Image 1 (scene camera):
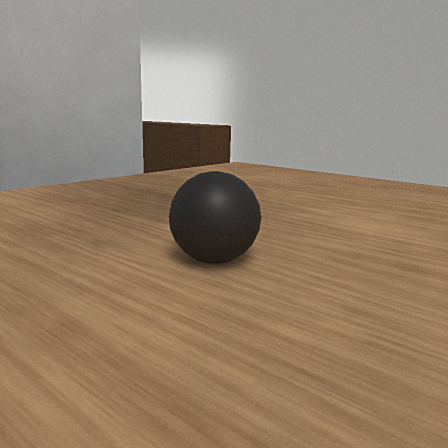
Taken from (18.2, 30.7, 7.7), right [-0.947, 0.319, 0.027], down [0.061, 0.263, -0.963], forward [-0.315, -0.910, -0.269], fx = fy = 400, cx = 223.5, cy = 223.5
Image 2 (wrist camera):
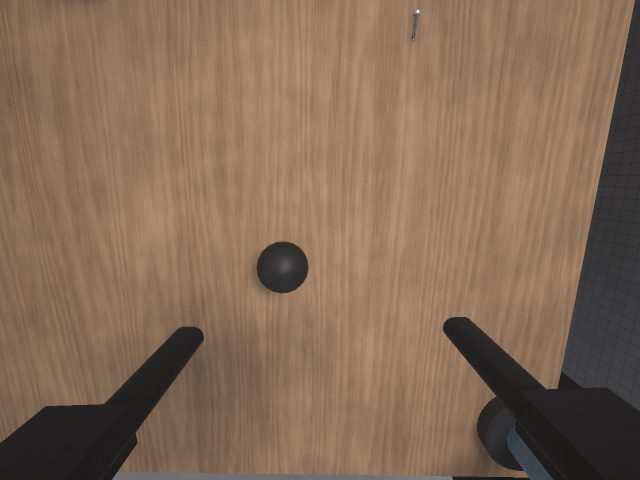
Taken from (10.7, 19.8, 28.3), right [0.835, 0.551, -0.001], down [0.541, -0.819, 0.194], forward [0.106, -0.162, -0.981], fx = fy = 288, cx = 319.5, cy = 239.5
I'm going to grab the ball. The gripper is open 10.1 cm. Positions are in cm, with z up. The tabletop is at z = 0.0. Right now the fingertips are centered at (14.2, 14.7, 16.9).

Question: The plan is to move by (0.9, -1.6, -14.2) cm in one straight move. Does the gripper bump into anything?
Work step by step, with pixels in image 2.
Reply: Path of the gripper's tip: (322, 329) to (319, 271)
Height above the table: 16.9 cm to 2.7 cm
After 13.1 cm, a finger hits the ball at (262, 276).
Answer: Yes.

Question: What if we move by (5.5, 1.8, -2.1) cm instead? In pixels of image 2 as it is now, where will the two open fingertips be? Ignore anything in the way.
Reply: (333, 340) and (532, 333)

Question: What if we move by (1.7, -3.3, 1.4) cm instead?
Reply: (188, 435) and (437, 427)
